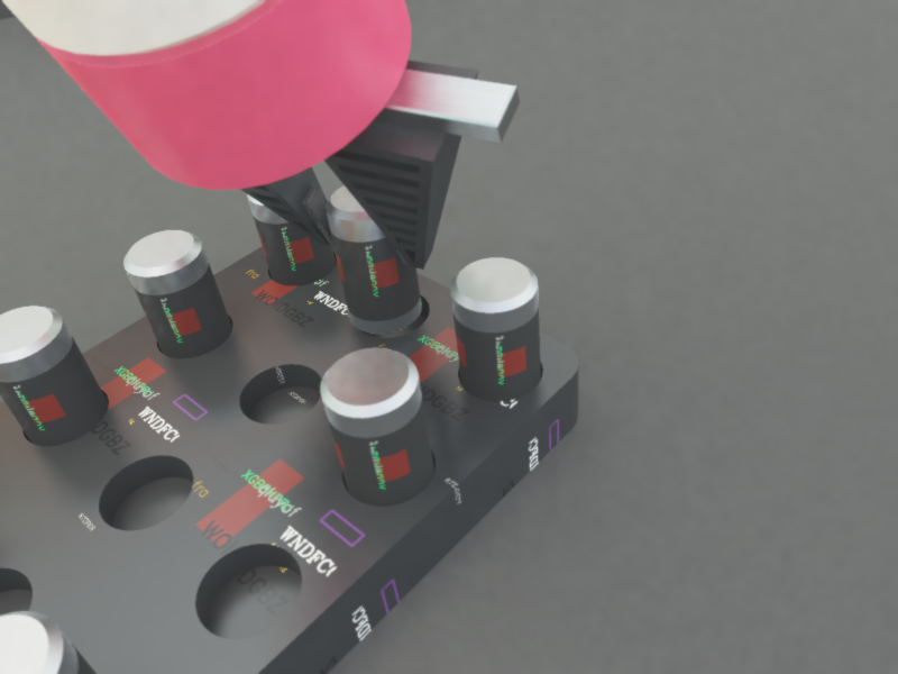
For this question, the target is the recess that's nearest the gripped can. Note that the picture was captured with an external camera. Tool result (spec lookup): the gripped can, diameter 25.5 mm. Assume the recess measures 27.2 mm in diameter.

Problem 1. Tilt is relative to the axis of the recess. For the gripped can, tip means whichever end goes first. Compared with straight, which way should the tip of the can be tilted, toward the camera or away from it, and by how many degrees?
Away from the camera, 3°

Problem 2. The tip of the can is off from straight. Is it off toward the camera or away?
toward

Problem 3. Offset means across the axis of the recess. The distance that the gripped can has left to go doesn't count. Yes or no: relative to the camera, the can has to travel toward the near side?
No

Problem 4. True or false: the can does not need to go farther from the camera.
False

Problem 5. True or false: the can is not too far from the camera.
True

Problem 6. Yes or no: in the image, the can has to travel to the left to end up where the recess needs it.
No

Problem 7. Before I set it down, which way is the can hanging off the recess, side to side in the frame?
Left

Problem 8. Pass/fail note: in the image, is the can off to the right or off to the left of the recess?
Off to the left
